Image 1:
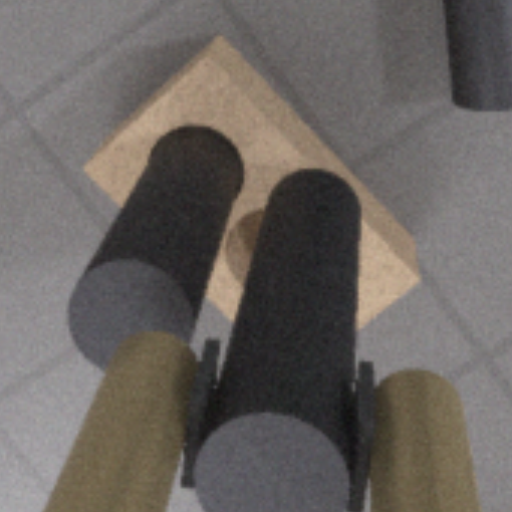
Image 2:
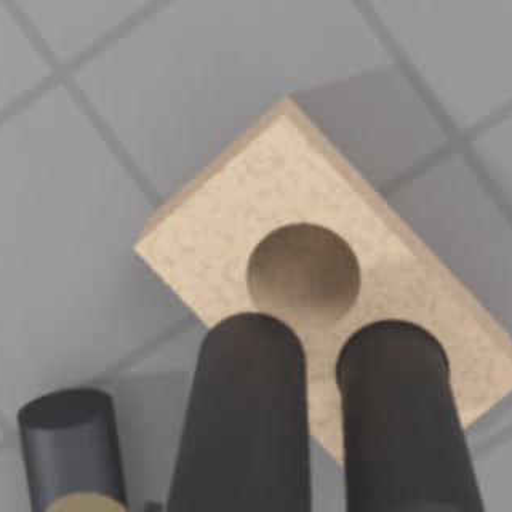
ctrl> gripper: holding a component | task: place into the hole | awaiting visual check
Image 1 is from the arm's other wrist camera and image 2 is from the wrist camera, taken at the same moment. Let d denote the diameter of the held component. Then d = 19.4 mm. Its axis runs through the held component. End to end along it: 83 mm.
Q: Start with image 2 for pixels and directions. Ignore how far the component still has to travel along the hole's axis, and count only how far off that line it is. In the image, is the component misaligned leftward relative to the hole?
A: Yes

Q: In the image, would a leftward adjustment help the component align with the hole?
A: No

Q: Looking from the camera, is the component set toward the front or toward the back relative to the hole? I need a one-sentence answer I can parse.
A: It is set toward the back.

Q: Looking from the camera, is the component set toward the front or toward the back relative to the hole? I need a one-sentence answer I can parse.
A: It is set toward the back.

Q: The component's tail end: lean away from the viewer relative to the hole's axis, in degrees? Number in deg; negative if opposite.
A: -1

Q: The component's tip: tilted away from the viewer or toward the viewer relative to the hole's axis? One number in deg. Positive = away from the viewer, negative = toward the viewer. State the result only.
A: 1

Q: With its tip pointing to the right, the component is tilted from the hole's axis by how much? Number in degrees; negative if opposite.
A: -1

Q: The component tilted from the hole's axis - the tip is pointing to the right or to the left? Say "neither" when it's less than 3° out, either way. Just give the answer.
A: neither
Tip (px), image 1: [313, 213]
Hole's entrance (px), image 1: [273, 253]
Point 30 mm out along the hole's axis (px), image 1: [260, 322]
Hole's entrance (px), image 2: [303, 278]
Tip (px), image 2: [252, 363]
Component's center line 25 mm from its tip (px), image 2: [246, 423]
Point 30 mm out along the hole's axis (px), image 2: [300, 339]
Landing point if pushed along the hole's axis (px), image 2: [254, 344]
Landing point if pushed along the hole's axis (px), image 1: [315, 196]

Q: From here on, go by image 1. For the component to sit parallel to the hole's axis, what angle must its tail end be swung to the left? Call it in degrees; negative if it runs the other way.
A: -1

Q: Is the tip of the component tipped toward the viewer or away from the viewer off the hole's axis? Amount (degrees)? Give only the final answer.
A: Toward, 1°
